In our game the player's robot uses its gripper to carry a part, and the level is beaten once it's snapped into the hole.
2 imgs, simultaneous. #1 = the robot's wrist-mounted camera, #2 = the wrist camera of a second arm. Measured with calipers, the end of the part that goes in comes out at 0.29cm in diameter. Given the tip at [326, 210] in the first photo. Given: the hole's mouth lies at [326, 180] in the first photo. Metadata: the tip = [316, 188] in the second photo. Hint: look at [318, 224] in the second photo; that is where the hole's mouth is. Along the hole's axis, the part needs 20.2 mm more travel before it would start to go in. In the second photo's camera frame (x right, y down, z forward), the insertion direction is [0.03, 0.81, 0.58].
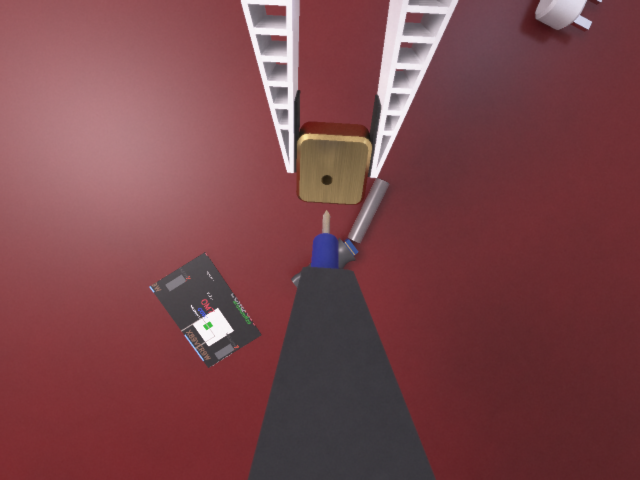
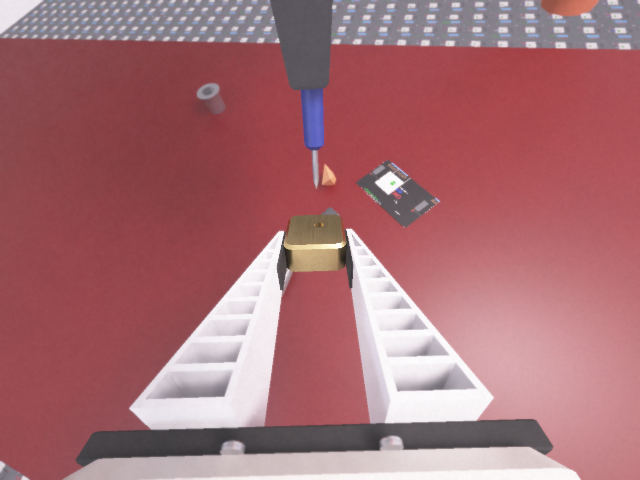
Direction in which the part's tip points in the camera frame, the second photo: [0.03, 0.81, 0.59]

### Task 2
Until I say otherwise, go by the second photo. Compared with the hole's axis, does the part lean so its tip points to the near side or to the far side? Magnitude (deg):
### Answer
Far side, 1°
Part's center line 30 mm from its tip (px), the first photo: [325, 258]
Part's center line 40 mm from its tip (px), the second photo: [312, 98]
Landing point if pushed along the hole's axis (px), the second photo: [317, 222]

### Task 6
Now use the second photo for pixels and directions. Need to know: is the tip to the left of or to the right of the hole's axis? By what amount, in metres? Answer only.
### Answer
Left, 0.0005 m
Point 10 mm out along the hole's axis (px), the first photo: [326, 191]
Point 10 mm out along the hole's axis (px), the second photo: [318, 208]
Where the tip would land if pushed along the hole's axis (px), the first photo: [327, 185]

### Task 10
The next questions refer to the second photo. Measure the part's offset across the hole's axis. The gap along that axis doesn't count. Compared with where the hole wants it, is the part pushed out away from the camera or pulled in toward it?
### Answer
Pushed out

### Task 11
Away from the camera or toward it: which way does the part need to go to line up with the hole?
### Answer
toward
